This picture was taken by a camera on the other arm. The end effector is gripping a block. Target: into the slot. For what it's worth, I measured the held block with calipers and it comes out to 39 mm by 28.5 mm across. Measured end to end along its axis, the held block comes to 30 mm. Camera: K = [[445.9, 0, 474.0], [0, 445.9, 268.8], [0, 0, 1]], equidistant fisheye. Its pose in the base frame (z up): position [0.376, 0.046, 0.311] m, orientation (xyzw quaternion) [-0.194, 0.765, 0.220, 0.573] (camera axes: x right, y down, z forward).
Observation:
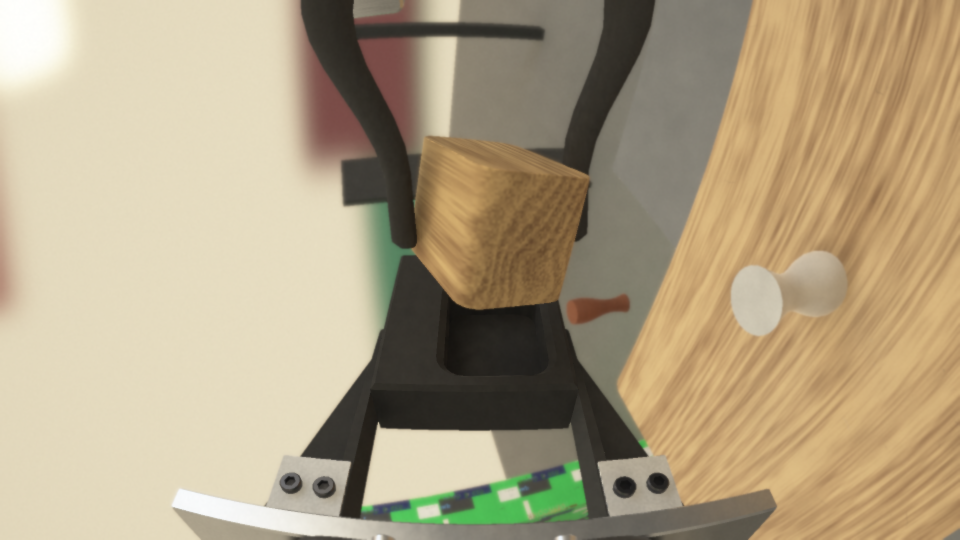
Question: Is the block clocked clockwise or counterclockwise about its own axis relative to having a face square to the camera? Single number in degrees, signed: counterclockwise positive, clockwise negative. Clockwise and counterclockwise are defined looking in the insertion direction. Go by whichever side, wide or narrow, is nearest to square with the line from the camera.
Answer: 31.0

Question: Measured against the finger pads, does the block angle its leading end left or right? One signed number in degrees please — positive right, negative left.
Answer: -12.3

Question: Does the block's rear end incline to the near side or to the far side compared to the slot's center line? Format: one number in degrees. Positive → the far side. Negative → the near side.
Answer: 11.4

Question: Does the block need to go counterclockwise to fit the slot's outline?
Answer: No

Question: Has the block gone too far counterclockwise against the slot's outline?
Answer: Yes

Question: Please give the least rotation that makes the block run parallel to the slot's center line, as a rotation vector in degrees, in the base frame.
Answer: [-12, 0, -8]

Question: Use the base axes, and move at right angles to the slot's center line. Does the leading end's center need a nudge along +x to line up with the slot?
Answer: yes

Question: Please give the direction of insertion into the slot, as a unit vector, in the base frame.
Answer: [0.00, 1.00, -0.05]

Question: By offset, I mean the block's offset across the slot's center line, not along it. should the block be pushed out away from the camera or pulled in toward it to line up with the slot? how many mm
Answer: pushed out away from the camera, 6.9 mm

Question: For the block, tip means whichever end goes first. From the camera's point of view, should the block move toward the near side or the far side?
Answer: Toward the far side.

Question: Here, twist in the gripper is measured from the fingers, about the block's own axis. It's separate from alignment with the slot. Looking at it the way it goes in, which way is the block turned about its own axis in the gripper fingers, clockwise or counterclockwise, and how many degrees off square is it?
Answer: 26.7° counterclockwise

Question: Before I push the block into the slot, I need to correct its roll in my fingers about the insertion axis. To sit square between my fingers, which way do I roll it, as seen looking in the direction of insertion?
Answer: Clockwise

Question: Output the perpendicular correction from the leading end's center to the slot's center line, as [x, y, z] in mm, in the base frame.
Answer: [5.2, -0.3, -6.3]

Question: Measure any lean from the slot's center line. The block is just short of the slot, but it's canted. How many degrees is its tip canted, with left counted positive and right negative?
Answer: +9.0°

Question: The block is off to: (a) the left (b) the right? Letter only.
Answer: a

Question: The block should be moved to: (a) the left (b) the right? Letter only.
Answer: b

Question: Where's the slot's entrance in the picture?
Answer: [494, 321]

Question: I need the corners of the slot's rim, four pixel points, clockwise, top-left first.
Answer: [448, 282], [536, 282], [552, 369], [442, 370]

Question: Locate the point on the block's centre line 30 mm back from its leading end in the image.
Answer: [501, 155]

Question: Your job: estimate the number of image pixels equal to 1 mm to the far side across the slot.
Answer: 2.2

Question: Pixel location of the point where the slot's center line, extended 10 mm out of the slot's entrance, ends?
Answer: [495, 295]

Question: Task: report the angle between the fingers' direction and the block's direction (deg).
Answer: 12.4°

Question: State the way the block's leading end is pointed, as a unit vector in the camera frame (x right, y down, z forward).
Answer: [-0.16, 0.90, 0.40]

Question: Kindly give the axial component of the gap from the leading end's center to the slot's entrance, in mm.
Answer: 24.0 mm

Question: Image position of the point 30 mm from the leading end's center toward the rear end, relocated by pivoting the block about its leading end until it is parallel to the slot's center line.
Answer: [481, 159]

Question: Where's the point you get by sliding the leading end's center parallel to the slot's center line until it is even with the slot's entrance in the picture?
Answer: [479, 336]
